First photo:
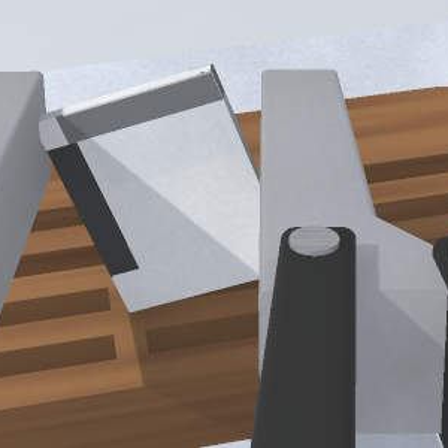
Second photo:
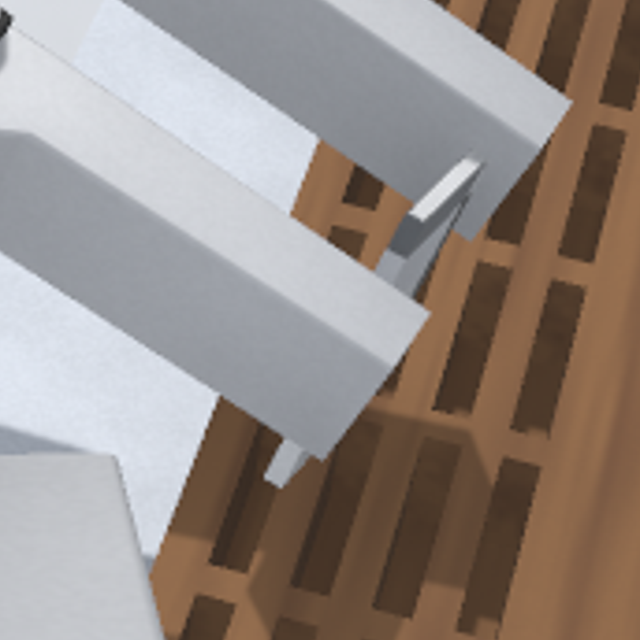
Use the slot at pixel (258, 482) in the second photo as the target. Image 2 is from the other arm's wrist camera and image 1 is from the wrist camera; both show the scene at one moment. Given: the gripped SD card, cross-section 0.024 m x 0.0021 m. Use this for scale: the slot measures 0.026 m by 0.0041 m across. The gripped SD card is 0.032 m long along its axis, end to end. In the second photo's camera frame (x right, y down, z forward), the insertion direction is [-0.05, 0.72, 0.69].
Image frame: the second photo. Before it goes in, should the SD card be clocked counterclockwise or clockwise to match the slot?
counterclockwise

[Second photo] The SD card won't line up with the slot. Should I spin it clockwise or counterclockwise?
Spin it 11° counterclockwise.

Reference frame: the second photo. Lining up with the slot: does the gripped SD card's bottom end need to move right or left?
left

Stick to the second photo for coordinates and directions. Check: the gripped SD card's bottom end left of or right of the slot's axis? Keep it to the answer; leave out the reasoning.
right

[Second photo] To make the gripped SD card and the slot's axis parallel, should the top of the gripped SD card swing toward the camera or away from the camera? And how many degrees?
toward, 16°

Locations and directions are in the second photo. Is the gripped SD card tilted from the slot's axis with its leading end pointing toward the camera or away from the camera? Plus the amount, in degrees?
toward, 16°

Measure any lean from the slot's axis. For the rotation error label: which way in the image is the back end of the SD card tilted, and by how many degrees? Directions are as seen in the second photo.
Right, 15°

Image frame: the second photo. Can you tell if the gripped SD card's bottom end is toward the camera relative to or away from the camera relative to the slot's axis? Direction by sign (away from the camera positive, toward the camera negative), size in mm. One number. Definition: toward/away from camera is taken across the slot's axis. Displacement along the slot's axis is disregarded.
2.9

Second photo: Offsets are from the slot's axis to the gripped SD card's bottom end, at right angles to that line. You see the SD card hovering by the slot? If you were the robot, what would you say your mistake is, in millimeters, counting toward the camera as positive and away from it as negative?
-2.9 mm
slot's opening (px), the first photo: (242, 326)
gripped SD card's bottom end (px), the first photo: (212, 287)
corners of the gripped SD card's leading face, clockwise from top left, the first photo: (131, 303), (296, 260), (296, 270), (129, 313)
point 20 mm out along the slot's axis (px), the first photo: (239, 223)
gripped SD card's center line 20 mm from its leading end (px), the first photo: (157, 170)
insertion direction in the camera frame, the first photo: [0.01, 0.78, 0.62]
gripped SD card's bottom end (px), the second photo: (309, 442)
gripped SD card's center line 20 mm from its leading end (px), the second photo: (396, 283)
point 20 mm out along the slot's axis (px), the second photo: (284, 339)
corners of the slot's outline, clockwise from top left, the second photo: (269, 395), (307, 405), (247, 574), (207, 563)
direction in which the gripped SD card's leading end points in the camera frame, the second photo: [-0.36, 0.79, 0.49]
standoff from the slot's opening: 4.2 mm
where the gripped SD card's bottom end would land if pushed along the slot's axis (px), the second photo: (304, 470)
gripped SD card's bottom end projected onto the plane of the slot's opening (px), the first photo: (213, 307)

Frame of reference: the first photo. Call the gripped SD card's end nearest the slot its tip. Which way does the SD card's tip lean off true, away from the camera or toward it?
Toward

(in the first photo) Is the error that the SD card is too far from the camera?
Yes

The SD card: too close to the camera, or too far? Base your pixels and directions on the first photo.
Too far
